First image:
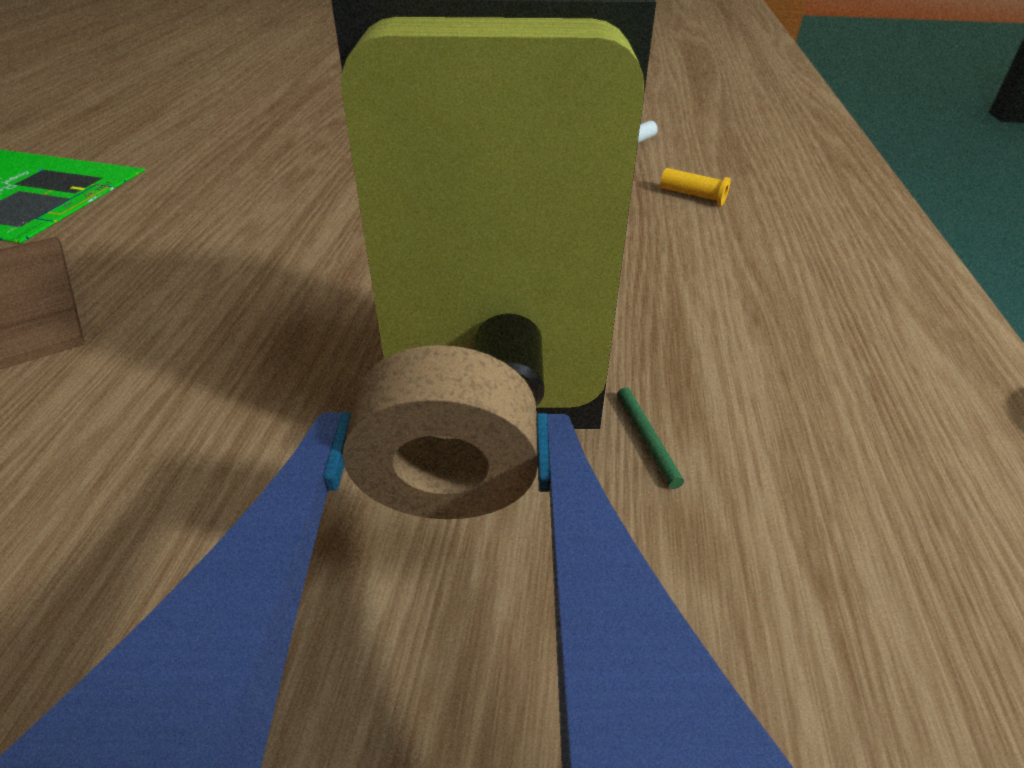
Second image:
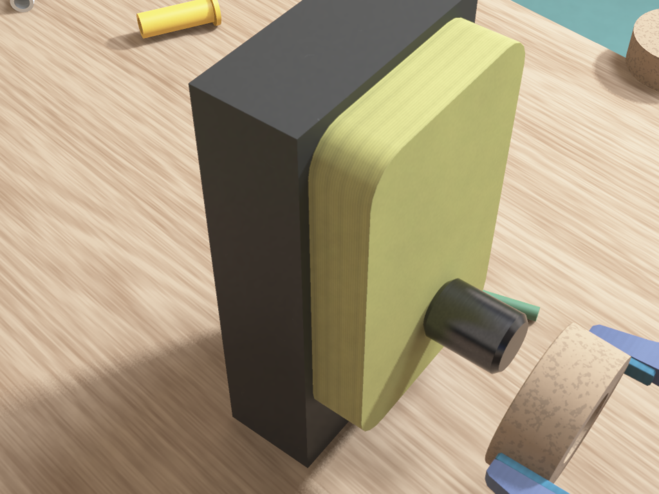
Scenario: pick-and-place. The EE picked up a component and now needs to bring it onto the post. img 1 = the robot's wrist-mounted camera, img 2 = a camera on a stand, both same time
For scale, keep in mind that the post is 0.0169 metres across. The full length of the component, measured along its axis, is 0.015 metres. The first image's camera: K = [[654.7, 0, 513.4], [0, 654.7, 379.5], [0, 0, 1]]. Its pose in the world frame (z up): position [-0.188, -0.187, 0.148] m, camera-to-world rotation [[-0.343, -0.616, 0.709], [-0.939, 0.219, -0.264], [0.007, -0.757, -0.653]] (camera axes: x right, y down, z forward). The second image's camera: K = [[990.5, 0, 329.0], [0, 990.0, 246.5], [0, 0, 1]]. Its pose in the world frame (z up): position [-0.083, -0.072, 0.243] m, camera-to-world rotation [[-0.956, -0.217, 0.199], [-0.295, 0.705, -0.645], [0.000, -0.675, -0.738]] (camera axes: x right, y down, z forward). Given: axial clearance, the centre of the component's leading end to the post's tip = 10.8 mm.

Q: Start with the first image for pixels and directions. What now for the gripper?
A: Swing the component's back end 4.7° towards the camera, pivoting on its leading end. Move the component 13.2 mm right and 4.4 mm away from the camera. Then push it straight on.
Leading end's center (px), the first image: (446, 410)
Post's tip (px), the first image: (507, 395)
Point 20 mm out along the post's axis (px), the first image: (507, 460)
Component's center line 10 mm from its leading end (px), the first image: (442, 447)
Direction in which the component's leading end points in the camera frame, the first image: [0.00, -0.71, 0.70]
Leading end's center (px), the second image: (529, 392)
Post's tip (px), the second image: (513, 347)
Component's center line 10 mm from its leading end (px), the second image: (568, 416)
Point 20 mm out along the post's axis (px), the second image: (587, 388)
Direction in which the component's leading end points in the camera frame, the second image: [-0.79, -0.50, 0.35]
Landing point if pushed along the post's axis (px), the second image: (489, 368)
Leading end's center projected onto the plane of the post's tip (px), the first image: (450, 377)
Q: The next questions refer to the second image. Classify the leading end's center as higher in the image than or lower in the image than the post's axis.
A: Lower
